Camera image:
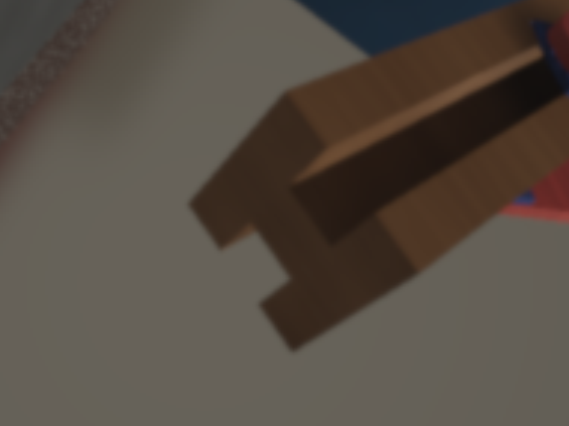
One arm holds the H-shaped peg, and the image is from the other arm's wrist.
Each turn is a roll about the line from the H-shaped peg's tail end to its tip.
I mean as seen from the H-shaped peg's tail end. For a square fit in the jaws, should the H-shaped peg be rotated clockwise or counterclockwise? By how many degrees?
Clockwise, 4 degrees
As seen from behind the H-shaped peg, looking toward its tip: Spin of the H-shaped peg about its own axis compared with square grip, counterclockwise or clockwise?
Counterclockwise
